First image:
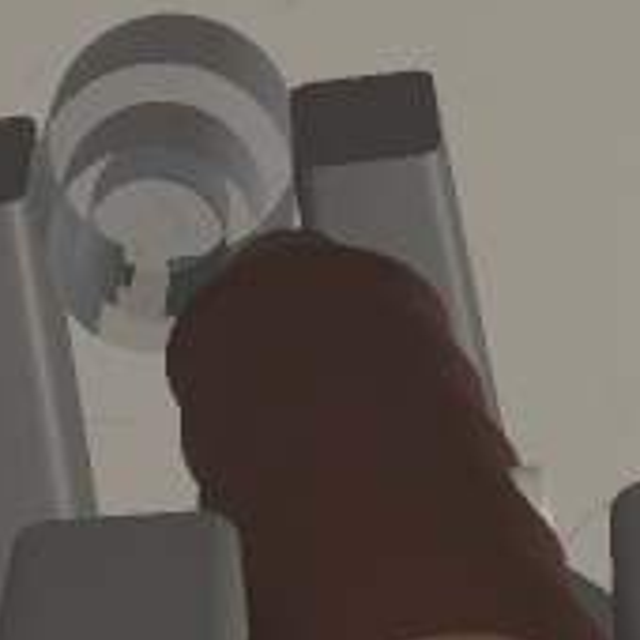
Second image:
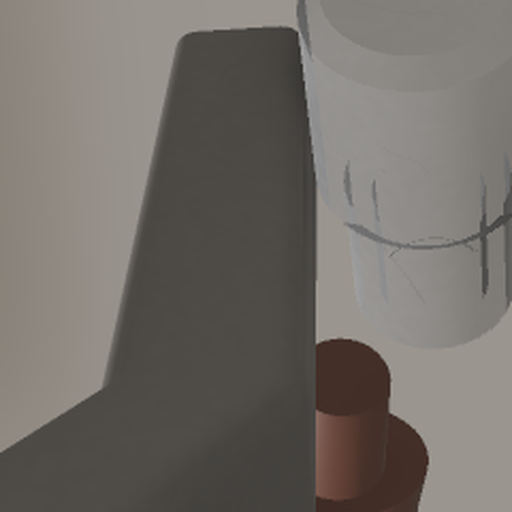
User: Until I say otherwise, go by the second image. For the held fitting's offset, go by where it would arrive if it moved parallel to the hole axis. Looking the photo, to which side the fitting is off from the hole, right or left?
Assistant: Left

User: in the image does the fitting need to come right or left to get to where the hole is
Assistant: right

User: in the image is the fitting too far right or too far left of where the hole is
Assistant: too far left

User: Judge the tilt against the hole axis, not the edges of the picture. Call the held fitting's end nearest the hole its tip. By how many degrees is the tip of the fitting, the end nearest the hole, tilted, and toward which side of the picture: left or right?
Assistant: 6° to the right

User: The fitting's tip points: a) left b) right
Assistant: b

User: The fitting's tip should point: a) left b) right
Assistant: a
